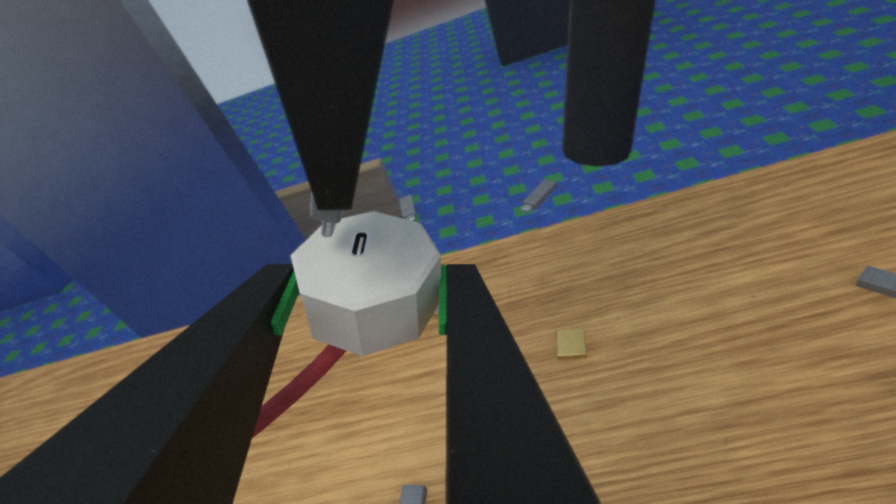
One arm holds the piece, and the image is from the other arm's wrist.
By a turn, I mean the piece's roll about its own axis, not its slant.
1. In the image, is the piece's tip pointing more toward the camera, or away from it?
Away
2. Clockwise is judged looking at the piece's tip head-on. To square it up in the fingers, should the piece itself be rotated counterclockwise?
No
